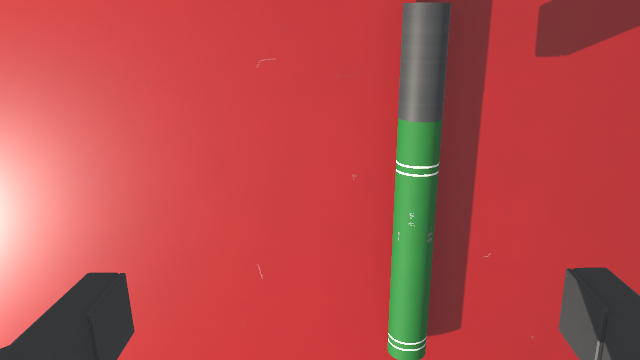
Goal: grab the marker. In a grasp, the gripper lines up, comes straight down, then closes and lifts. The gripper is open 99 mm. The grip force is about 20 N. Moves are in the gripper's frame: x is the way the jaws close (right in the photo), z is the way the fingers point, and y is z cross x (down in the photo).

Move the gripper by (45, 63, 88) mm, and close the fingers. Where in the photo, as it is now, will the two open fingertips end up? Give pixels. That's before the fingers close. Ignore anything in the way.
(333, 322) and (569, 321)

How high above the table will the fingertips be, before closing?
6 mm

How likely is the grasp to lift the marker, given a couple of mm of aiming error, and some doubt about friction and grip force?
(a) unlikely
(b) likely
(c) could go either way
b

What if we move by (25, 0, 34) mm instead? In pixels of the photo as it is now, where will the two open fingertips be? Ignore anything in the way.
(258, 240) and (604, 236)
